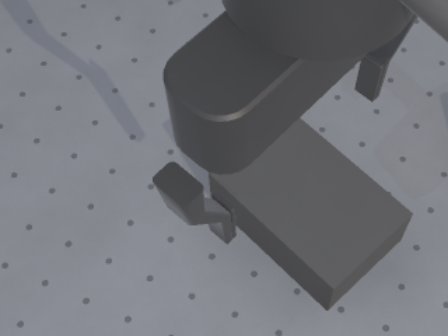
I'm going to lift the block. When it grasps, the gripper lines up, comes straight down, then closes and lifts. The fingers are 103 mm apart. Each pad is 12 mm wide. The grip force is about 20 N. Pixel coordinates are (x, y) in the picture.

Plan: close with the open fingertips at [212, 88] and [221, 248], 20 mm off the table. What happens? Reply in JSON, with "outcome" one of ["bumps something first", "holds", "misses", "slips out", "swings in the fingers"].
{"outcome": "slips out"}
